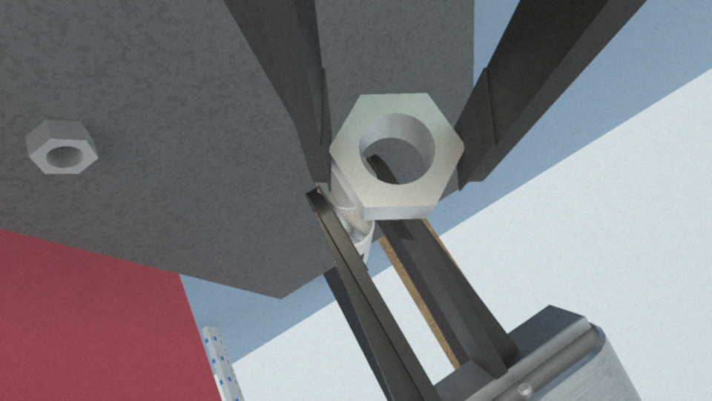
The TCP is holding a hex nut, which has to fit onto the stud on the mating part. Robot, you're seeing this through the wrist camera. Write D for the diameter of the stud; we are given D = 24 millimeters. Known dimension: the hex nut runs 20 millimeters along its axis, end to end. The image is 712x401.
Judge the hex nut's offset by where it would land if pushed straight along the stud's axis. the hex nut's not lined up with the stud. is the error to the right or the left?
to the right

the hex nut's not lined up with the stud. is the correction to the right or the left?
to the left

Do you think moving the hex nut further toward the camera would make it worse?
No

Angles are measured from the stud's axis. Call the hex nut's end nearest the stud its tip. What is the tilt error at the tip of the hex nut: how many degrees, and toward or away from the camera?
3° away from the camera
